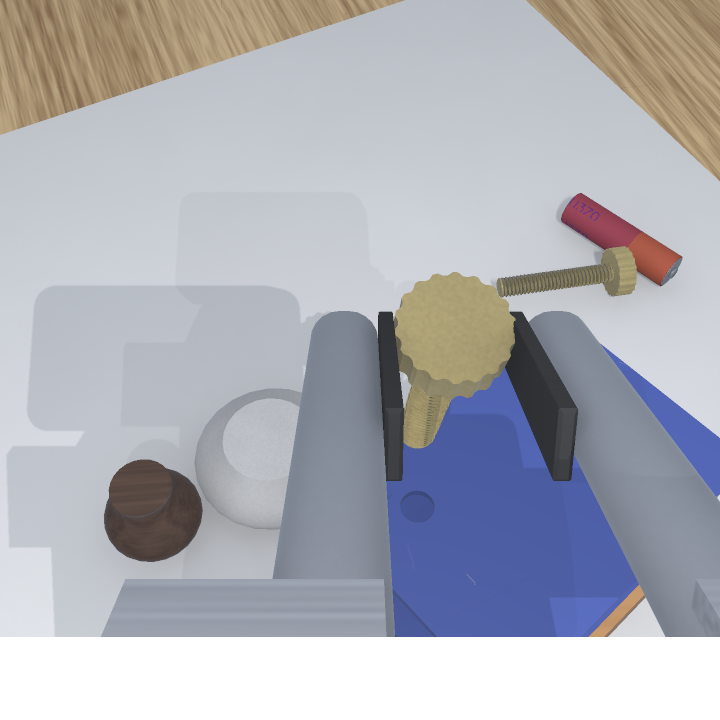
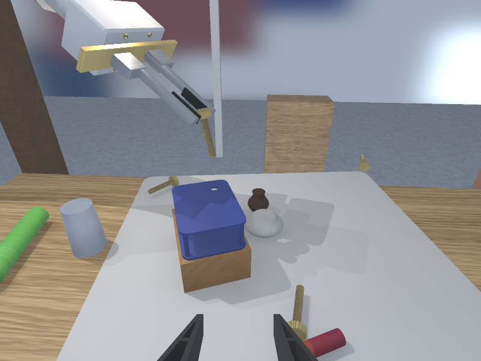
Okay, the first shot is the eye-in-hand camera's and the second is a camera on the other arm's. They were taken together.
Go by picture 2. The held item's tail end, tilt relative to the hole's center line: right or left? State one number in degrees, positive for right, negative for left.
-11
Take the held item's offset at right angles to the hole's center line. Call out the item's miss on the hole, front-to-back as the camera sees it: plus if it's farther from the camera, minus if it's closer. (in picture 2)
+2.4 mm
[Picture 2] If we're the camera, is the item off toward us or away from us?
away from us
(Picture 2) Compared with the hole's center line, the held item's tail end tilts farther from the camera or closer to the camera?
Farther
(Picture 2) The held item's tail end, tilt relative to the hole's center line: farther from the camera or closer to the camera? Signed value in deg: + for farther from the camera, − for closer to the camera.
3
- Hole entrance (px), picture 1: (417, 506)
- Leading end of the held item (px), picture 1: (416, 431)
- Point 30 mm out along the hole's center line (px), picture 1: (425, 451)
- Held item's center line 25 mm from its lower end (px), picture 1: (432, 389)
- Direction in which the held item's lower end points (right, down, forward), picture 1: [-0.06, 0.39, 0.92]
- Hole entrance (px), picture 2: (214, 188)
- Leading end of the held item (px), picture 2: (213, 156)
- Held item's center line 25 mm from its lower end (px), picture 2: (207, 135)
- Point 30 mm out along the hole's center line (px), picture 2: (213, 165)
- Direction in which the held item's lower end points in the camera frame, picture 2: [0.18, 0.87, 0.46]
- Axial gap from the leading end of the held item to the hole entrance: 40.4 mm
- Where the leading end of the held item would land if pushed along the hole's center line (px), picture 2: (214, 187)
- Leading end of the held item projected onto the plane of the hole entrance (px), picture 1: (407, 509)
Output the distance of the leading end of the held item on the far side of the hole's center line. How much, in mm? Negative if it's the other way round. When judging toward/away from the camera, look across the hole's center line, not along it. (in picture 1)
-1.0
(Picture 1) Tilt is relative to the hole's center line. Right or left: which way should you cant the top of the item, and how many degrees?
Left, 5 degrees
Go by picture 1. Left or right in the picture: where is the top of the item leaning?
Right
